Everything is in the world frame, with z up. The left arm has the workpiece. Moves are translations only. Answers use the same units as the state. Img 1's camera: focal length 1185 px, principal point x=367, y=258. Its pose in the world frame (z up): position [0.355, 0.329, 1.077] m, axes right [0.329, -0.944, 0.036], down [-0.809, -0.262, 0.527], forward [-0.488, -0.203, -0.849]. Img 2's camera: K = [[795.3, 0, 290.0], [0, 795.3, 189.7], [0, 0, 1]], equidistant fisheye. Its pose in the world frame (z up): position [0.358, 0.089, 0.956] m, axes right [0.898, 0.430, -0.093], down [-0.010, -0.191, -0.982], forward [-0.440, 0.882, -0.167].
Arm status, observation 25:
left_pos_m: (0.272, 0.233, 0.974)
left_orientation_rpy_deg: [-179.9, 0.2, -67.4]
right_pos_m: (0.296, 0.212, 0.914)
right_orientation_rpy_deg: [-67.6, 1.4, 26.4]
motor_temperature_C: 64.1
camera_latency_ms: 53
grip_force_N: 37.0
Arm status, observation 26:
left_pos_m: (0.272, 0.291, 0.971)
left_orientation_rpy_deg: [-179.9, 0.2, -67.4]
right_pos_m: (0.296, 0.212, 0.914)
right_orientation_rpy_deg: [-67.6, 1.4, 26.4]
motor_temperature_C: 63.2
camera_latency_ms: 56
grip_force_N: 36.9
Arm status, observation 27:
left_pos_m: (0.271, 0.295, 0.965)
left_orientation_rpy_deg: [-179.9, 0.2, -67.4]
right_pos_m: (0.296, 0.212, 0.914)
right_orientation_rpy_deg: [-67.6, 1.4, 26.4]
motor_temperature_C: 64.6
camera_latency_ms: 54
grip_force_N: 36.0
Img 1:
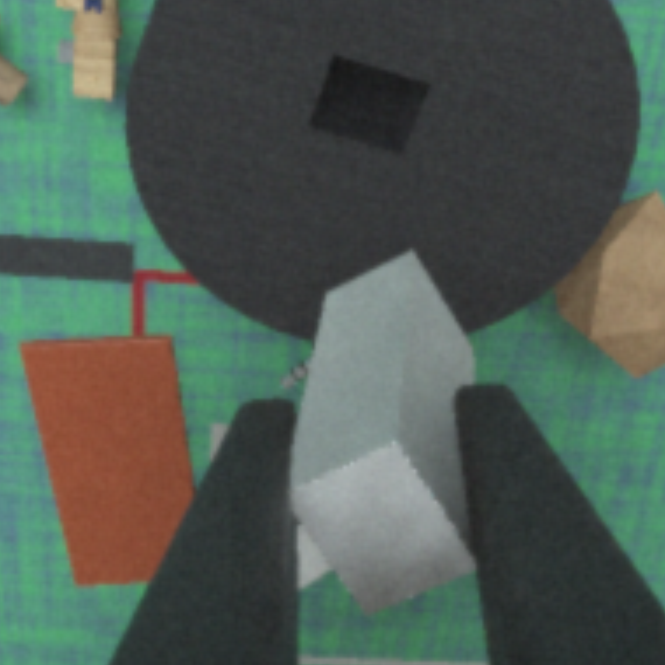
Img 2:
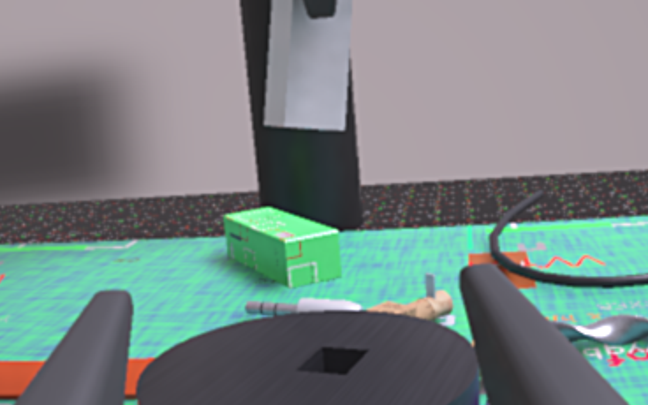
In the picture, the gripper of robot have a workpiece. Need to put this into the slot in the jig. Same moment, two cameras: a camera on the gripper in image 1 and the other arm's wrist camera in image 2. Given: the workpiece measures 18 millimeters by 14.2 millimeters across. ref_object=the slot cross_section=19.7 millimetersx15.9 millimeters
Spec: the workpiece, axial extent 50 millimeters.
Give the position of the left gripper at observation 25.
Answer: (0.272, 0.233, 0.974)
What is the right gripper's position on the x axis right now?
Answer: 0.296 m
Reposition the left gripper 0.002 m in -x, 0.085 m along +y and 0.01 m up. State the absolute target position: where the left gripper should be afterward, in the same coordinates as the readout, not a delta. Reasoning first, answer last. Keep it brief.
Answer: Now at (0.271, 0.295, 0.965)
Move by (-0.002, 0.085, 0.010)
x: 0.271 - 0.002 = 0.269
y: 0.295 + 0.085 = 0.380
z: 0.965 + 0.010 = 0.975
Answer: (0.269, 0.380, 0.975)
